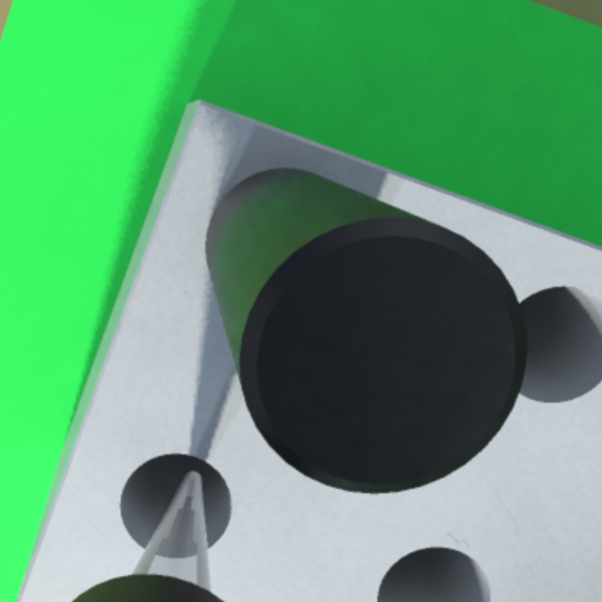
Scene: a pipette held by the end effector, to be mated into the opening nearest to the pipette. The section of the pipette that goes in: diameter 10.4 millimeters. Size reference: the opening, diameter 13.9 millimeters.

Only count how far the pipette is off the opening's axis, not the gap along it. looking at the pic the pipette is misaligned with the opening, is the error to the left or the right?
to the right
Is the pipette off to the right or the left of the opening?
It's off to the right.
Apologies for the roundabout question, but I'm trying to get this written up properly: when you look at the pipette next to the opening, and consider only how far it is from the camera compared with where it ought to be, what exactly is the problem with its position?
It's too close to the camera
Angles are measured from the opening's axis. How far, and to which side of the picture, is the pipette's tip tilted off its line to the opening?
5° to the right
